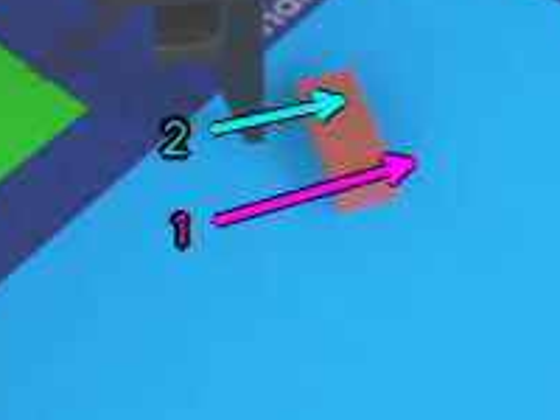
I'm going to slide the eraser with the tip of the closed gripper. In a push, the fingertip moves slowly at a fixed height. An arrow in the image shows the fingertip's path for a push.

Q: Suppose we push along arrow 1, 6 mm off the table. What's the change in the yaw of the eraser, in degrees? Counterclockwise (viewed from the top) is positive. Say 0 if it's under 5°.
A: 52
